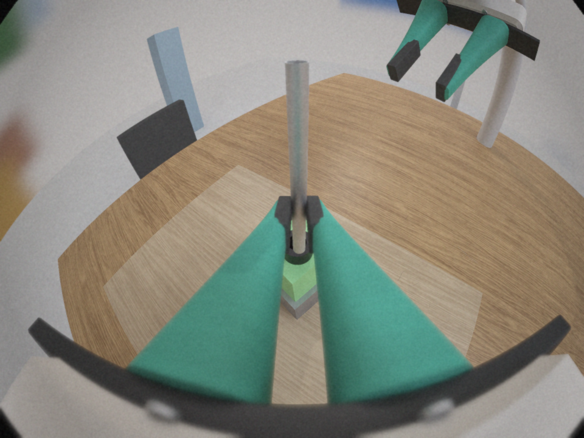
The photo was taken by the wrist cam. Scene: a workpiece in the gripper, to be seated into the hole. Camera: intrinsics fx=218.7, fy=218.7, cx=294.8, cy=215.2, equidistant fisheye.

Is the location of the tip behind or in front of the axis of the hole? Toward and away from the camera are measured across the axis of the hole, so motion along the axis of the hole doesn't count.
in front
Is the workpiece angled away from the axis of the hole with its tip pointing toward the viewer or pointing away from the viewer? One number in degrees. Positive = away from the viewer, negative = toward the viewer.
-1
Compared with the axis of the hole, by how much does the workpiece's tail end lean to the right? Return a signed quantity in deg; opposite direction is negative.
2
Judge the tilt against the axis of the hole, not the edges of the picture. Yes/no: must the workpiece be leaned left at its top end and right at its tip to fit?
yes
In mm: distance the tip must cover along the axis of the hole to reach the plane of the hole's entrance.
10 mm
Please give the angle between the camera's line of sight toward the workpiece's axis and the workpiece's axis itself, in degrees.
32
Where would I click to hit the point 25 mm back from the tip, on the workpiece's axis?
(299, 225)
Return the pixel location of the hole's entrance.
(297, 242)
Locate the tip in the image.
(299, 248)
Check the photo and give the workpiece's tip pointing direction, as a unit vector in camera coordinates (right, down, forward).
[0.02, 0.65, 0.76]
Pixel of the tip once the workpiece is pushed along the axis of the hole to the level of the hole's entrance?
(299, 255)
